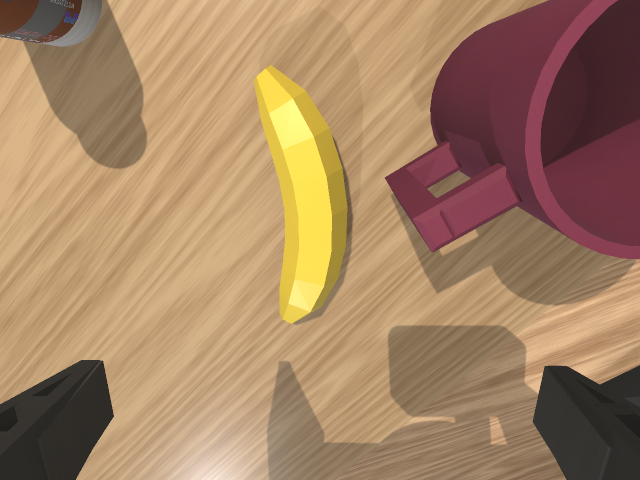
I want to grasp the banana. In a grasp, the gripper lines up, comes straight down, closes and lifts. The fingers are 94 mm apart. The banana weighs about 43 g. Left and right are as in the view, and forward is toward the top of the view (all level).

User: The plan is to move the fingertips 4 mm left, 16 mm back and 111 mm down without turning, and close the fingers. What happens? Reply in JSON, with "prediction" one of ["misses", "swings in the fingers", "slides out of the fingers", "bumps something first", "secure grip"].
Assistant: {"prediction": "secure grip"}

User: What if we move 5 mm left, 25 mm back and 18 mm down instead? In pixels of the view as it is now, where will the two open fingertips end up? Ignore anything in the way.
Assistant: (136, 419) and (473, 423)

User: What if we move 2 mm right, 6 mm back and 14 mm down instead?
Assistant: (148, 371) and (516, 375)
